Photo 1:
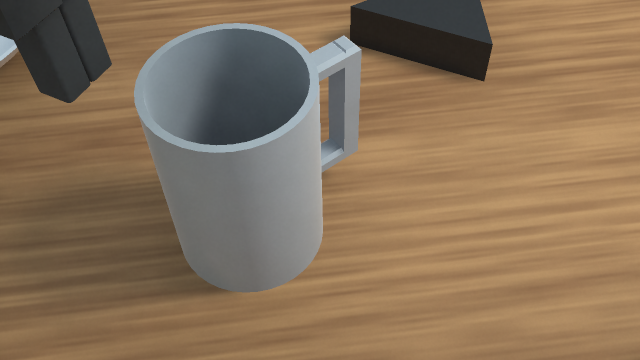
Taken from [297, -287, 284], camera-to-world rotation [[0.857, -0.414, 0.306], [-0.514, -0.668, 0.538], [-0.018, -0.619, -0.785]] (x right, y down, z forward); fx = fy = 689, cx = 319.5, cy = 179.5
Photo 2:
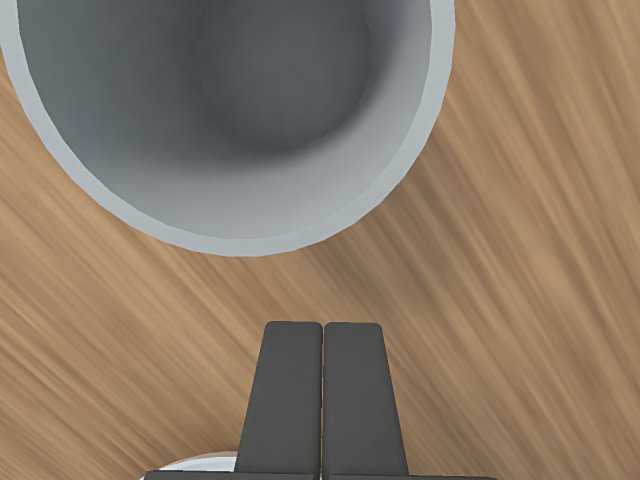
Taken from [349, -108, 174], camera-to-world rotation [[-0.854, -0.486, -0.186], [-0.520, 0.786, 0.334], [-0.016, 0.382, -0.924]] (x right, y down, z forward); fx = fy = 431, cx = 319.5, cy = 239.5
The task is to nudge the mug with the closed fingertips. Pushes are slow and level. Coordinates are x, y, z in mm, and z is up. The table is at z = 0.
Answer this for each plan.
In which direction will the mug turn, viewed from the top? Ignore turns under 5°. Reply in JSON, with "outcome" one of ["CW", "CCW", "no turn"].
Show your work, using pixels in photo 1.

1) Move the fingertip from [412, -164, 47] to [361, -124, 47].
Center of mass: [254, 166]
Path: [414, 221] to [262, 208]
Looking along the push, its line passes 24 mm left of the center of mass.
Pushing on the left turns it clockwise.
Answer: {"outcome": "CW"}
